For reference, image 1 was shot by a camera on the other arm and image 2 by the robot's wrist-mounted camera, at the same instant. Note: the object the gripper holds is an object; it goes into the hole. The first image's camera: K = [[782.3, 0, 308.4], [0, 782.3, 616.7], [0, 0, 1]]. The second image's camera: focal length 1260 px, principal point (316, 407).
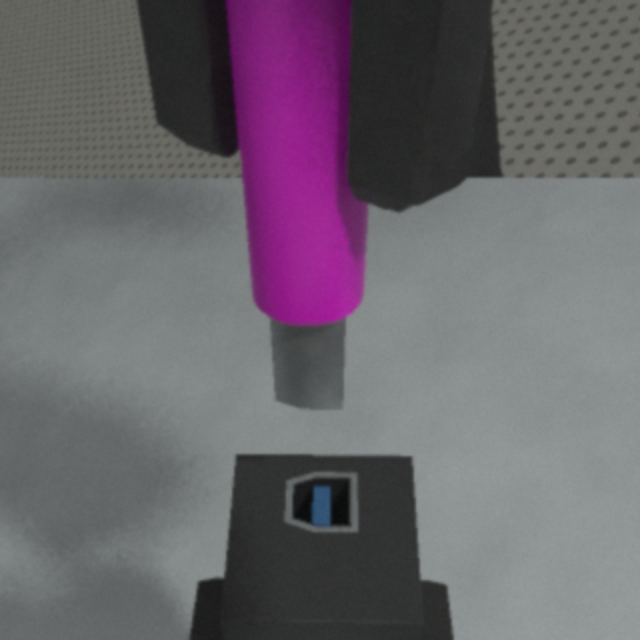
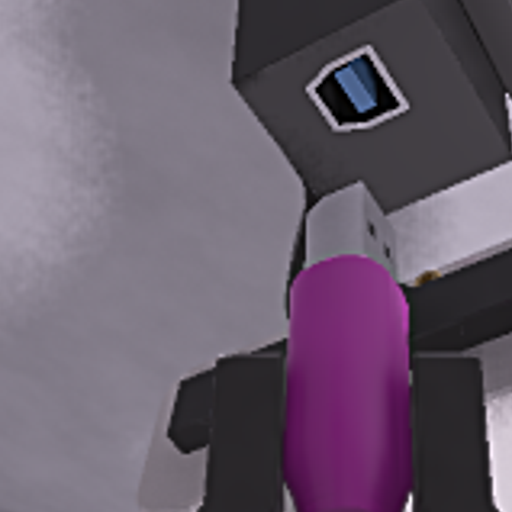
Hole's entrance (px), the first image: (321, 501)
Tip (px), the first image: (310, 385)
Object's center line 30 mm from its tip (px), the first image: (305, 79)
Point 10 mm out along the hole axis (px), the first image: (322, 447)
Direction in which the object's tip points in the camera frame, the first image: [0.01, 0.53, 0.85]
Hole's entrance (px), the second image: (355, 93)
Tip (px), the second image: (349, 217)
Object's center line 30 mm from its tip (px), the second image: (348, 432)
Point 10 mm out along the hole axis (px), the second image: (355, 146)
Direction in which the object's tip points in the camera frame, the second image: [0.02, -0.76, 0.65]
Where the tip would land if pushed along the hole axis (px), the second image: (348, 103)
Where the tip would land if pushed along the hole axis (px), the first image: (310, 506)
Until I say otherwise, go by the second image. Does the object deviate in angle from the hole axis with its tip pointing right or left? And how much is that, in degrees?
0°
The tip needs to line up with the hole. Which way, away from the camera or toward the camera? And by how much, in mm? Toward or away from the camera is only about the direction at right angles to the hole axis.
Toward, 1.4 mm
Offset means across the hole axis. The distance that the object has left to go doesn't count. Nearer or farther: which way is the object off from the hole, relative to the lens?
Farther
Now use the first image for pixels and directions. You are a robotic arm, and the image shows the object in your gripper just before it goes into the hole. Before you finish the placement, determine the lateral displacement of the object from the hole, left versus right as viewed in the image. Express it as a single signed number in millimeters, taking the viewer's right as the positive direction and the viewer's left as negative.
-1.4 mm
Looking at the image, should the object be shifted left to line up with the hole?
No
